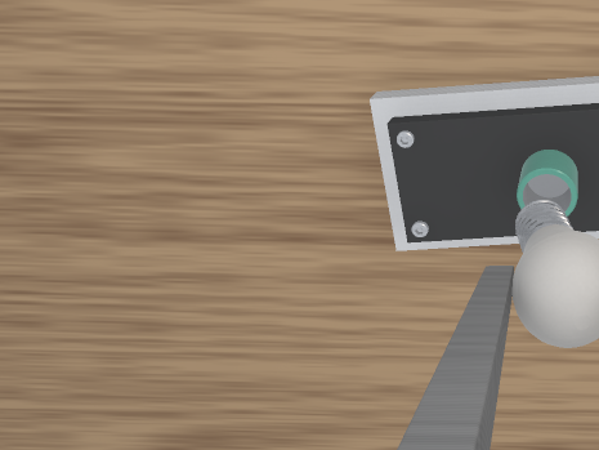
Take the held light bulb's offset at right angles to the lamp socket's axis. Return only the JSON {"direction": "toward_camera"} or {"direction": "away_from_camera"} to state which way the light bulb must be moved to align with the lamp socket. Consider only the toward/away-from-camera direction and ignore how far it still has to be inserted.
{"direction": "away_from_camera"}
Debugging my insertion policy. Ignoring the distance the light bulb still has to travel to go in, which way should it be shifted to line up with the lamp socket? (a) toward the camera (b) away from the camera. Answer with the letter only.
b
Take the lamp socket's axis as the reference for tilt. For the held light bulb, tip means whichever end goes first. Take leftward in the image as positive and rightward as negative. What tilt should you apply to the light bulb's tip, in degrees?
-16°
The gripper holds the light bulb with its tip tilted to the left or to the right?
The tip is tilted to the left.
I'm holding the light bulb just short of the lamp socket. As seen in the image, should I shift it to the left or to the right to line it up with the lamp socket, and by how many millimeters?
To the right, 1.0 mm
